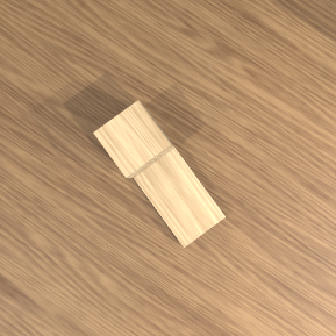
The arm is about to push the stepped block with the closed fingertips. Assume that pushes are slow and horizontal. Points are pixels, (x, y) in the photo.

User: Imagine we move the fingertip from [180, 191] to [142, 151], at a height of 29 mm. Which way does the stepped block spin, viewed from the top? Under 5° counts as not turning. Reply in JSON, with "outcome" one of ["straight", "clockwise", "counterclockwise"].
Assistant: {"outcome": "straight"}
